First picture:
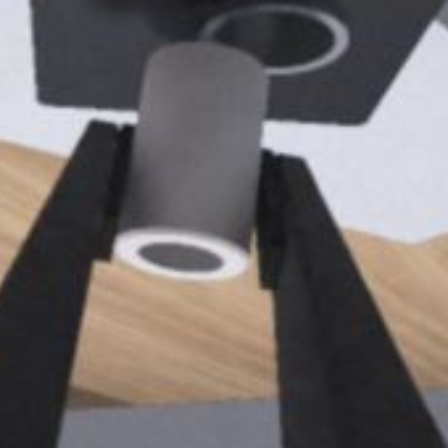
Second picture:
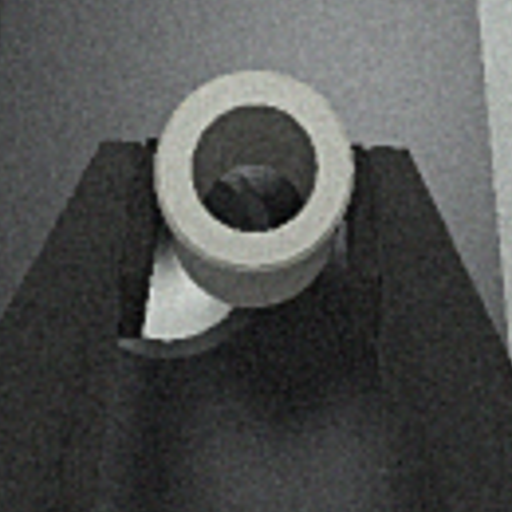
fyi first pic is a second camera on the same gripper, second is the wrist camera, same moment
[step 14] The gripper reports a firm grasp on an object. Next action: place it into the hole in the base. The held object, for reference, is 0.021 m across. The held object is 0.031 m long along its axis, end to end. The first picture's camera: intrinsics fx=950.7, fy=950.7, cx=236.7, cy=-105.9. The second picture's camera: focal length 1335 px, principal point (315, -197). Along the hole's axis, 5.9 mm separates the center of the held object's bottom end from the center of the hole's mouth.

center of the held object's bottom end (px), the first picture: (207, 73)
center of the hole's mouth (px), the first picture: (273, 41)
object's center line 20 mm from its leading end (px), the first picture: (191, 185)
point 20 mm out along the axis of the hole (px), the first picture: (275, 151)
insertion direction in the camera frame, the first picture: [0.01, -0.81, 0.59]
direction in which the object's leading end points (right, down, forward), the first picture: [0.11, -0.77, 0.62]
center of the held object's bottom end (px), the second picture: (253, 219)
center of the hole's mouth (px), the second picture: (171, 249)
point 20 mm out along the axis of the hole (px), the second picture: (144, 217)
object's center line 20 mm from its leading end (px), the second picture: (253, 188)
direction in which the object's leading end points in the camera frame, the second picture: [-0.05, 0.45, 0.89]
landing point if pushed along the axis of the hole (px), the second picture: (257, 228)
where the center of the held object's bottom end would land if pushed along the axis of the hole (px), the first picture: (208, 42)

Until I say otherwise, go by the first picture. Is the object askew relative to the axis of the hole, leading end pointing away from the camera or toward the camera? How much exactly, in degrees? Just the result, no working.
3° away

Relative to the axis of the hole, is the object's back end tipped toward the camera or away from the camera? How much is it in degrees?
3° toward

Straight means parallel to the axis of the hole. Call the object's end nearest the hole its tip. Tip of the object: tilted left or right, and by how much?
Right by 6°

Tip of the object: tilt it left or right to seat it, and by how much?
Left by 6°

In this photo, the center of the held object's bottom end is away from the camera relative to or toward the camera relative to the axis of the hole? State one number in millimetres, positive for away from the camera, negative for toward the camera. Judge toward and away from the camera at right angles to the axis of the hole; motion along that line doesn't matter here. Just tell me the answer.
1

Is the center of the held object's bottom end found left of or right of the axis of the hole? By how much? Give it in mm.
11 mm left

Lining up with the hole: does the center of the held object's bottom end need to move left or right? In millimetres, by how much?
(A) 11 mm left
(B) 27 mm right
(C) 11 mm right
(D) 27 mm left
C

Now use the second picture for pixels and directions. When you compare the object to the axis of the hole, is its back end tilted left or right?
right

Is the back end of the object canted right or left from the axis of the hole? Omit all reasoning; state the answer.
right
